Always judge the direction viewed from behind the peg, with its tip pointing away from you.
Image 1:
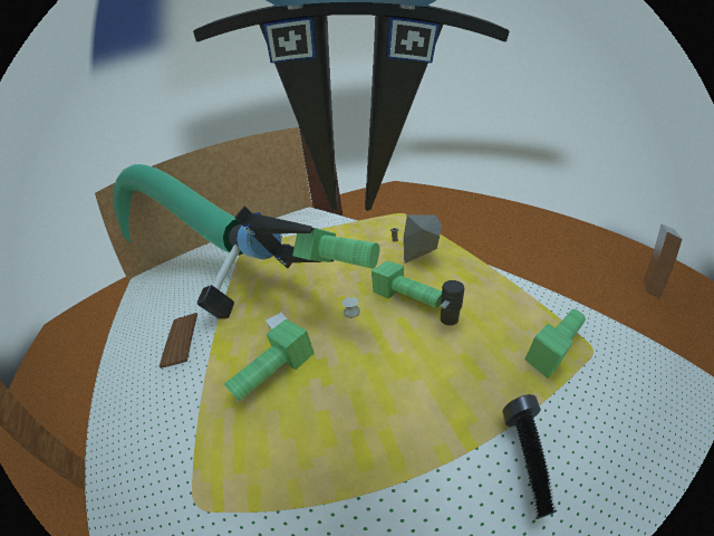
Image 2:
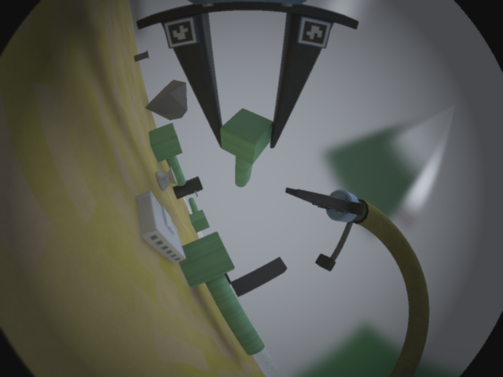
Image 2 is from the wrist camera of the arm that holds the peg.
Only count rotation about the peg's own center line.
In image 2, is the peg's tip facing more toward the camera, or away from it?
away
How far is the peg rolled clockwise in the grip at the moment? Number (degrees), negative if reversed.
31
